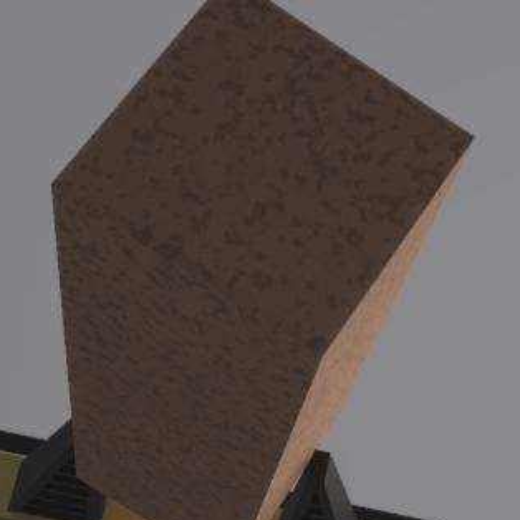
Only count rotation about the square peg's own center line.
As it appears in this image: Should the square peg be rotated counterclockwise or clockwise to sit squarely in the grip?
counterclockwise
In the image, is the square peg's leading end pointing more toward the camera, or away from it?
toward
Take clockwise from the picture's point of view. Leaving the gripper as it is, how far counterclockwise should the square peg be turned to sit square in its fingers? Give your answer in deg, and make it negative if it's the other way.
21
